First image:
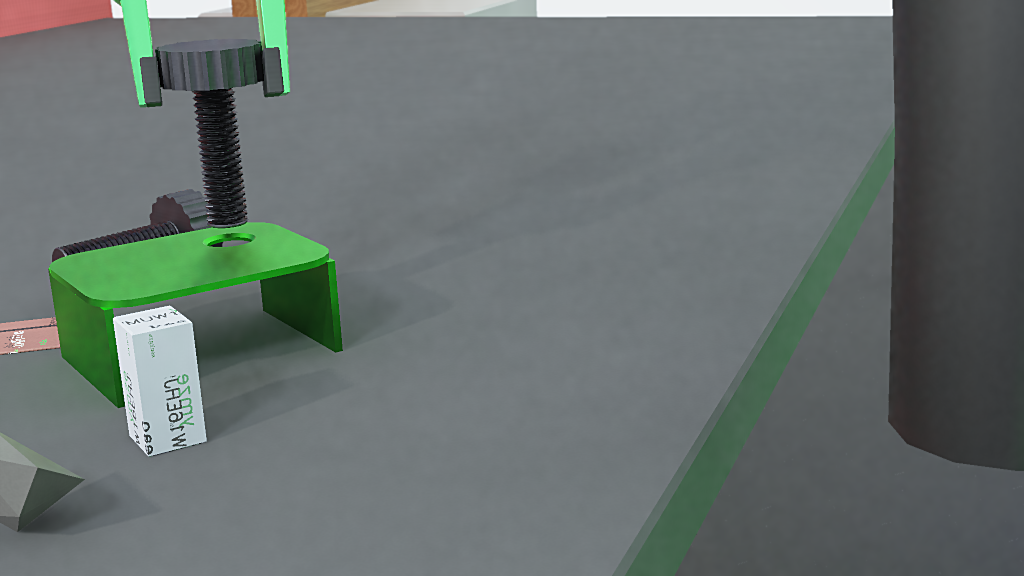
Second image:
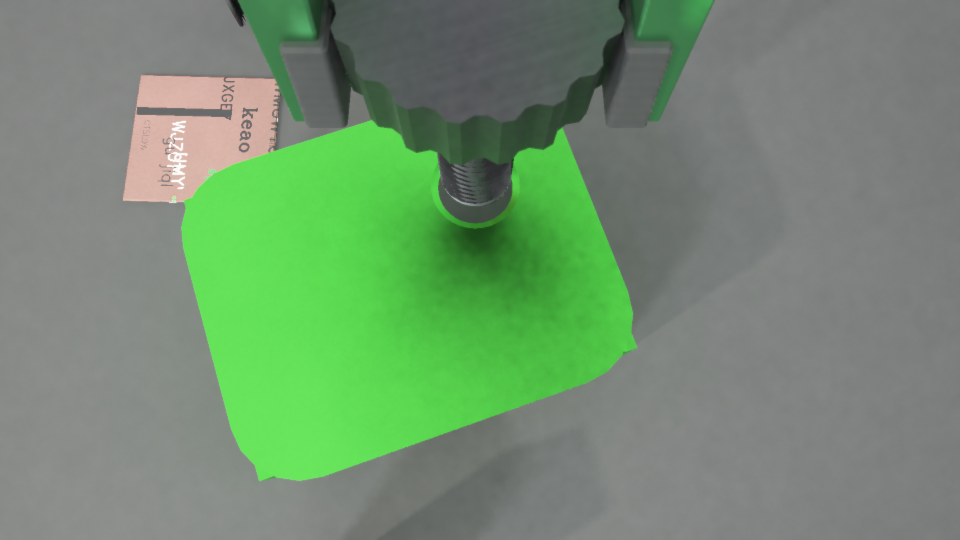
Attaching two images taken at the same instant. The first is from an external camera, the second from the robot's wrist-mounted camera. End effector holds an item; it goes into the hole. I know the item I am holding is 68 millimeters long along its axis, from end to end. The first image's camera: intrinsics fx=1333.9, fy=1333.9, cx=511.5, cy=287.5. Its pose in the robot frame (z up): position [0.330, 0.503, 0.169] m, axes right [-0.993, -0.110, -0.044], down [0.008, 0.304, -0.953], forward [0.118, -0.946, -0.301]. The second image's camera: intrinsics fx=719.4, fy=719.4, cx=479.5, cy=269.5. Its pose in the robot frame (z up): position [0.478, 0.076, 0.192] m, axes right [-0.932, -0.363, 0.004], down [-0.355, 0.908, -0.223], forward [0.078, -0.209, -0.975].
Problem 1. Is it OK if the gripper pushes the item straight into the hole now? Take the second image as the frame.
Yes. It's lined up and straight, so push it straight in.
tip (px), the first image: (227, 223)
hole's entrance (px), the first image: (229, 239)
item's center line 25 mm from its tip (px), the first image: (220, 159)
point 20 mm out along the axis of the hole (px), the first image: (223, 189)
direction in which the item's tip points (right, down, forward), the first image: [0.04, 0.95, 0.30]
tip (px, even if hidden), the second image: (475, 173)
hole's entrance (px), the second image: (475, 185)
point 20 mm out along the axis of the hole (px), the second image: (475, 151)
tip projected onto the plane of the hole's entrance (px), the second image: (475, 183)
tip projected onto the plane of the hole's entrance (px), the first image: (229, 239)
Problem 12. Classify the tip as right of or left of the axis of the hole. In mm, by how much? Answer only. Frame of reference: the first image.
0.1 mm right
